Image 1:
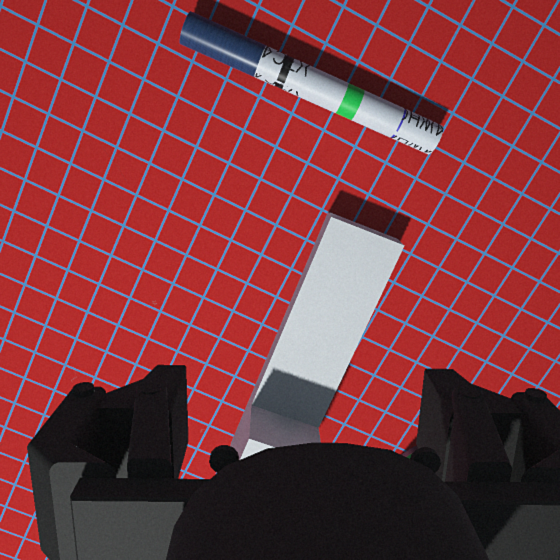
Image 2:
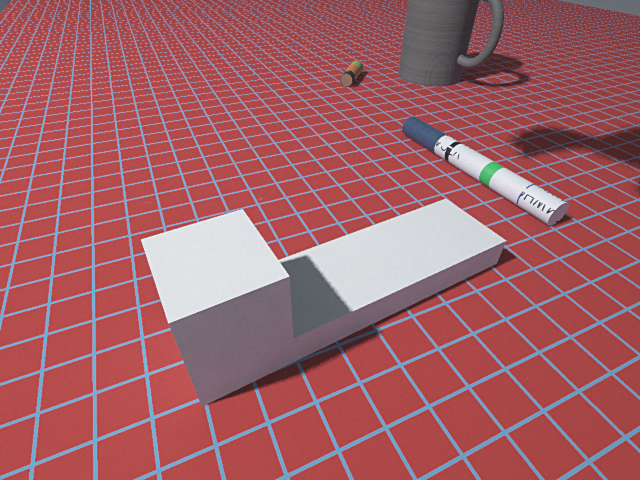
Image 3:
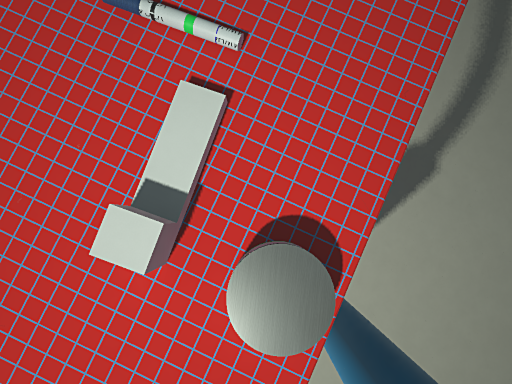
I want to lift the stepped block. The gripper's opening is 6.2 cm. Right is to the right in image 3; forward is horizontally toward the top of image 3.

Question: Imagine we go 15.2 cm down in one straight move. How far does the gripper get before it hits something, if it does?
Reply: All the way
